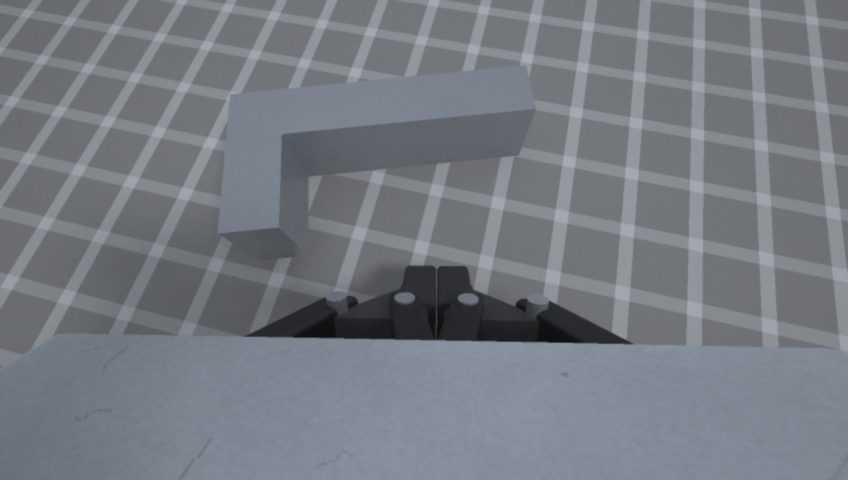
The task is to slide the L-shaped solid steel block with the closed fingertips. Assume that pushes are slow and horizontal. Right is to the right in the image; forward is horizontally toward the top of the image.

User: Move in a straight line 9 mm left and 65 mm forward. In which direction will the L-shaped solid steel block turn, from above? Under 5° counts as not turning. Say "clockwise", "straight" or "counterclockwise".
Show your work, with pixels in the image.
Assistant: The push goes from (436, 307) to (409, 118).
In the image, it goes mostly up.
The center of mass is at (358, 144). Projected to the push's height, it's at (360, 151).
The push's line passes right of the center of mass.
Pushing up, right of the center of mass, turns it counterclockwise.
Answer: counterclockwise

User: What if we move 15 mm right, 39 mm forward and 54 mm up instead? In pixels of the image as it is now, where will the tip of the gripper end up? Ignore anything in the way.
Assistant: (513, 49)
